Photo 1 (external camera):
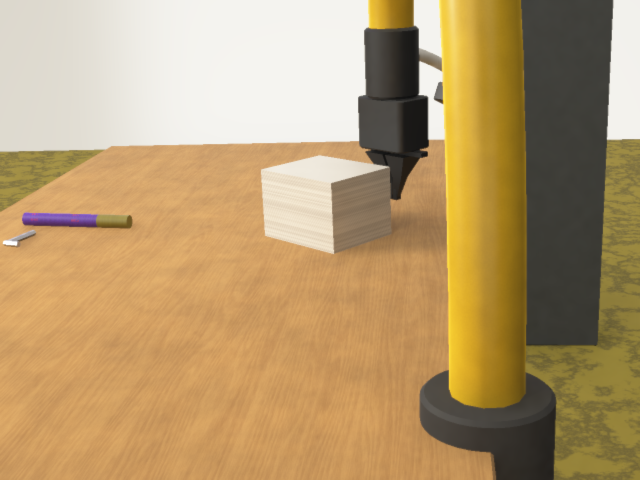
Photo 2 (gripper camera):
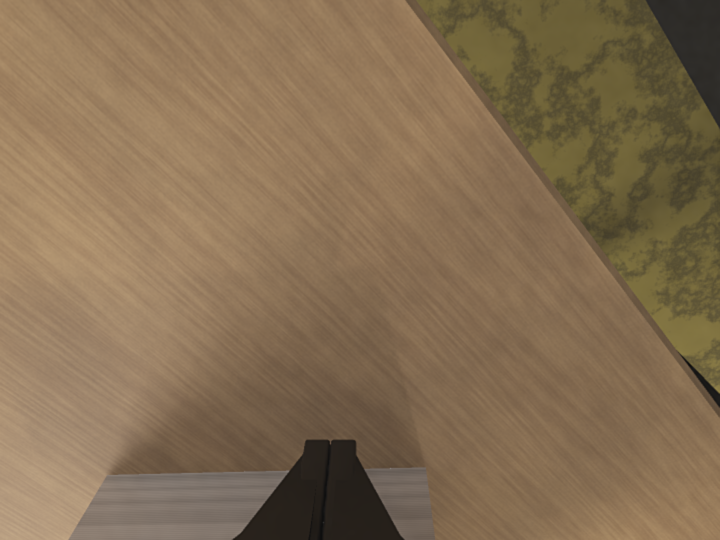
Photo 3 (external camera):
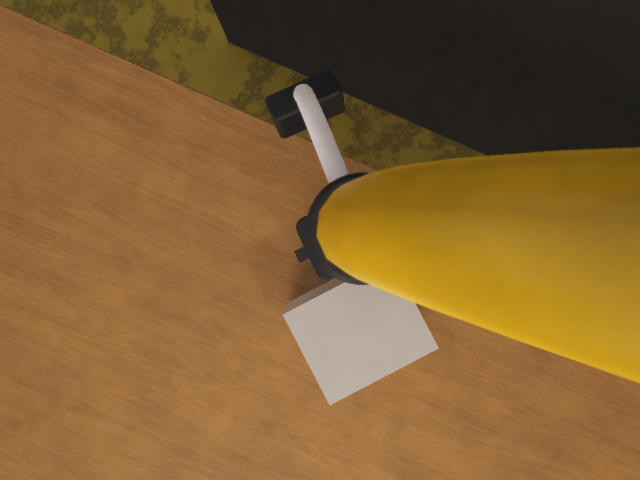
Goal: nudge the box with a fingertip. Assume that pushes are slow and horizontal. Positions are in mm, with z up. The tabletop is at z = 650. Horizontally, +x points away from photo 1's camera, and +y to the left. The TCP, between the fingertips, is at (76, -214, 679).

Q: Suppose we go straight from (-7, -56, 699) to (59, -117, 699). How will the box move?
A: It slides, and turns clockwise by about 20° (seen from above).
